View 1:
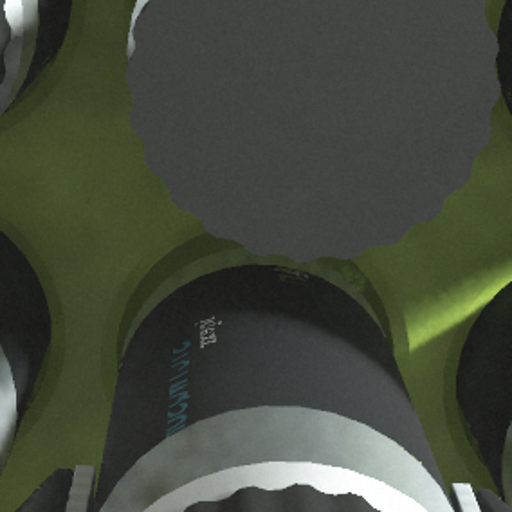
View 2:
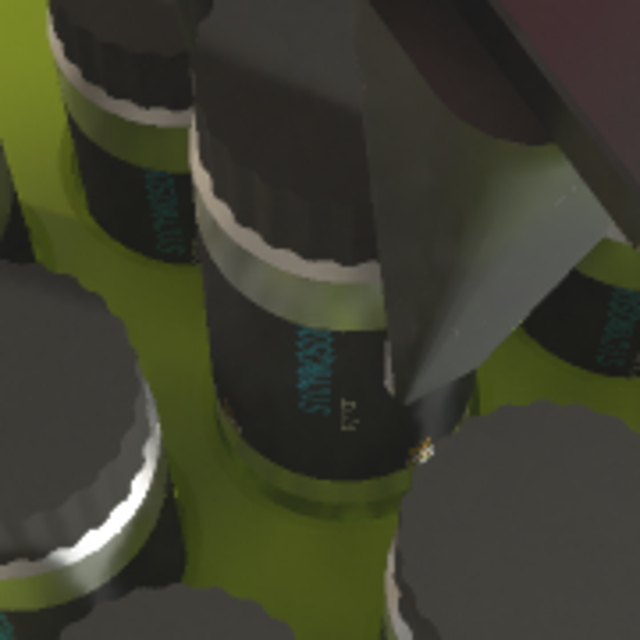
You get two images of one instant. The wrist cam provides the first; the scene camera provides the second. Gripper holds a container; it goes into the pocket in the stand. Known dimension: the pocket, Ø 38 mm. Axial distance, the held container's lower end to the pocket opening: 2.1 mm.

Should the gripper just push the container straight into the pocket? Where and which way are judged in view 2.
Yes. It's lined up and straight, so push it straight in.
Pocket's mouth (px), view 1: (255, 360)
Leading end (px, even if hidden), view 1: (255, 372)
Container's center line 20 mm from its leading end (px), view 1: (261, 438)
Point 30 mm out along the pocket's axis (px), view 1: (262, 467)
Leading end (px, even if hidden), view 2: (343, 392)
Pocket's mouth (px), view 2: (347, 396)
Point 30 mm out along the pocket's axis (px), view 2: (347, 292)
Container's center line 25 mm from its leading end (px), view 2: (345, 305)
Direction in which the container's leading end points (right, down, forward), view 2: [-0.02, 0.40, 0.92]
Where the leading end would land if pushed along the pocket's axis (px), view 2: (343, 399)
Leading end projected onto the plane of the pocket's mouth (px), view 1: (254, 366)
